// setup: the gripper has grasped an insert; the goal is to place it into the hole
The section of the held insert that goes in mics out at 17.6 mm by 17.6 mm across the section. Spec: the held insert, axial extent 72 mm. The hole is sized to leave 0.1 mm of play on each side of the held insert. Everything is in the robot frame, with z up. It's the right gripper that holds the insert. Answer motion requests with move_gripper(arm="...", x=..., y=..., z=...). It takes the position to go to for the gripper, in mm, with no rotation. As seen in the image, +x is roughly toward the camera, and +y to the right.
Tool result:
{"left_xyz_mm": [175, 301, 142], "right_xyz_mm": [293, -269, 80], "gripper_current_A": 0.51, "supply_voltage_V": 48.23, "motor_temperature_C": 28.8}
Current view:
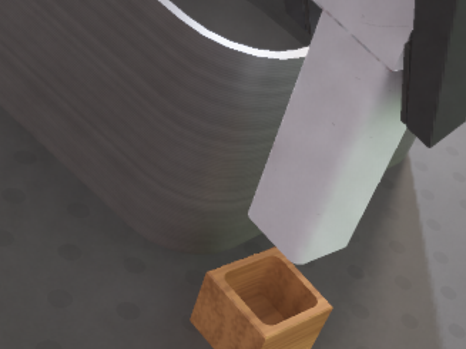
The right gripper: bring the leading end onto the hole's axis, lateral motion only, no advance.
move_gripper(arm="right", x=293, y=-269, z=80)

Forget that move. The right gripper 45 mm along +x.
move_gripper(arm="right", x=338, y=-269, z=80)
